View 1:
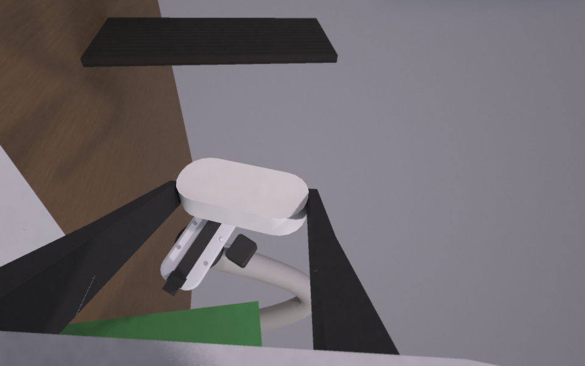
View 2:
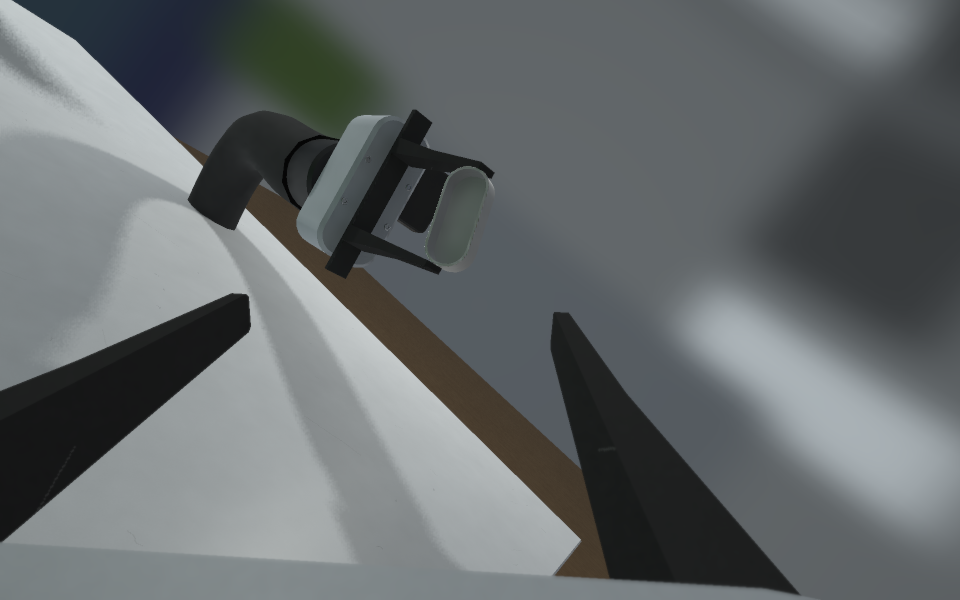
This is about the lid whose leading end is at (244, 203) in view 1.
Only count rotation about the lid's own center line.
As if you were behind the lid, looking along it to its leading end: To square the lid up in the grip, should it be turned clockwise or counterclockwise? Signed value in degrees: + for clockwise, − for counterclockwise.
-12
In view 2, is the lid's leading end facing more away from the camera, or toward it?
toward
